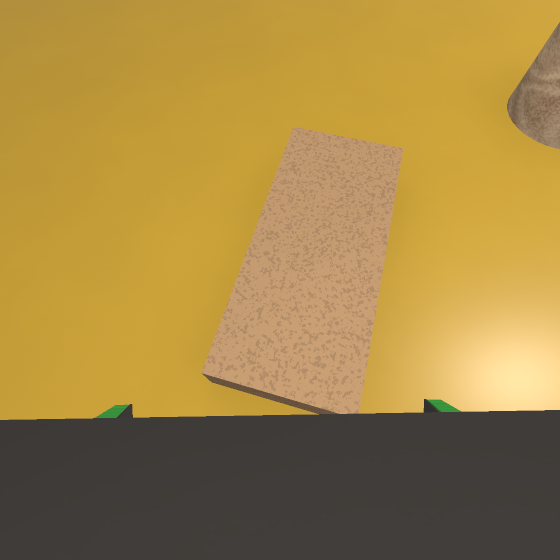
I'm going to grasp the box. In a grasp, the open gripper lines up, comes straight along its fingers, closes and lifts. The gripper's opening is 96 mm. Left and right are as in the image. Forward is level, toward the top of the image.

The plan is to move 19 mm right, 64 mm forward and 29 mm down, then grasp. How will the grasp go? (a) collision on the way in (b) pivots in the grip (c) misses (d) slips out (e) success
e

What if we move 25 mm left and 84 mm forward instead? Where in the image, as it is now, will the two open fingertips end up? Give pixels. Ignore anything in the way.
(112, 207) and (331, 204)

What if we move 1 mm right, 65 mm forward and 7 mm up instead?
(159, 233) and (401, 229)
